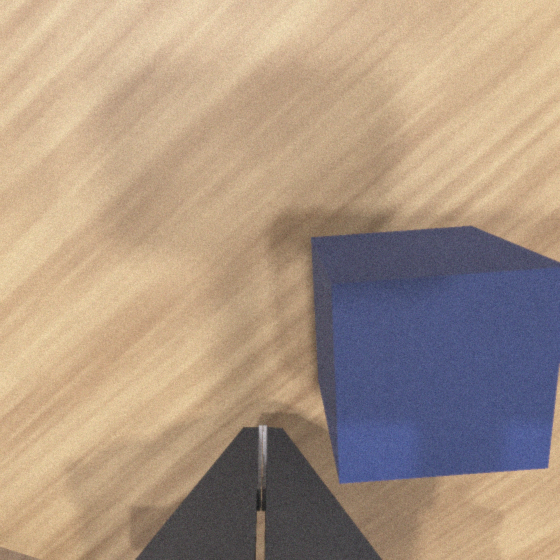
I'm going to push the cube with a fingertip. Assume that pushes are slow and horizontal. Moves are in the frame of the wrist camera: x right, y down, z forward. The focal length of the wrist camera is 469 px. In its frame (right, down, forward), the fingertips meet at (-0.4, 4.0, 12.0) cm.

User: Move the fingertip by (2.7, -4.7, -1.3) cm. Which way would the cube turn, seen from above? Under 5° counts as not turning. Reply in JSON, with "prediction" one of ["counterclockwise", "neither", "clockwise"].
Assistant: {"prediction": "clockwise"}

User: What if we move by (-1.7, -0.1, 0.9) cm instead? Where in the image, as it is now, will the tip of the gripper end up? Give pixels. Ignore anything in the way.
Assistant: (202, 421)

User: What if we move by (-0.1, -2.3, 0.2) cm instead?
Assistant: (260, 348)
